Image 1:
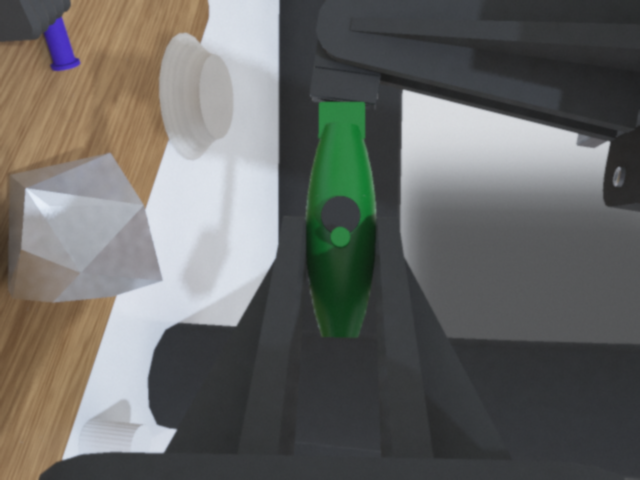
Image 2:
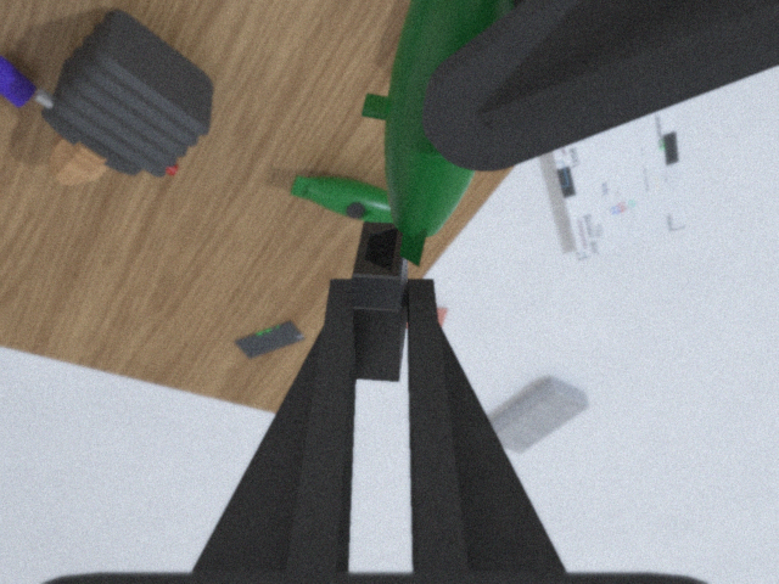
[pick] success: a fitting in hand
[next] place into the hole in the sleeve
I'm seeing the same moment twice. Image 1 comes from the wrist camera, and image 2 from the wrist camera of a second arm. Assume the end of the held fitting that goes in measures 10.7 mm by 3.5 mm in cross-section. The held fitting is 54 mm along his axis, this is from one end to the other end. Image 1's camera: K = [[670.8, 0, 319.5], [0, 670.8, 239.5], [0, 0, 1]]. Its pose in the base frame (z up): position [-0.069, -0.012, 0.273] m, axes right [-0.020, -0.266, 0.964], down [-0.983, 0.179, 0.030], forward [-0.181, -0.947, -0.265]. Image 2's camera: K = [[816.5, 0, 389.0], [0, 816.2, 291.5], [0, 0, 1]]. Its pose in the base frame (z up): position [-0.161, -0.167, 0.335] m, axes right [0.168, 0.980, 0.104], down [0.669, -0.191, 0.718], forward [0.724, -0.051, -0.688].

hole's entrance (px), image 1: [343, 103]
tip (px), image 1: [342, 104]
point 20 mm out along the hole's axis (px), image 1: [330, 184]
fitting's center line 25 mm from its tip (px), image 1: [341, 209]
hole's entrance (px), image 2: [381, 247]
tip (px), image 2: [411, 244]
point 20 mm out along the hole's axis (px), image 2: [379, 142]
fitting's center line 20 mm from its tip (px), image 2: [431, 150]
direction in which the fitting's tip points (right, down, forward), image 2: [-0.13, 0.66, 0.74]
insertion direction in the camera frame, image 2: [0.00, 0.78, 0.63]
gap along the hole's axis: 1.1 mm
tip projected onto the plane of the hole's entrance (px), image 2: [411, 249]
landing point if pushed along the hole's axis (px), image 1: [342, 99]

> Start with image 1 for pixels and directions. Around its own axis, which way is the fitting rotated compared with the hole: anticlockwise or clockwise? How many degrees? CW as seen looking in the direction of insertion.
clockwise, 1 degree

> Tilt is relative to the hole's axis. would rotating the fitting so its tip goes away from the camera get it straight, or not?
no

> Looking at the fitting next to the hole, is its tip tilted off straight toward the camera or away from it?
Its tip is tilted off away from the camera.

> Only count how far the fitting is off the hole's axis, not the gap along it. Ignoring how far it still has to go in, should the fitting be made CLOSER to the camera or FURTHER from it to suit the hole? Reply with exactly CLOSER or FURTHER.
FURTHER

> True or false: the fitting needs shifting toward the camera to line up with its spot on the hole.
False

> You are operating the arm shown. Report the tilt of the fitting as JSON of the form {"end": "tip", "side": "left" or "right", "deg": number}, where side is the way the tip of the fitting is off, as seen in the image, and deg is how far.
{"end": "tip", "side": "left", "deg": 8}
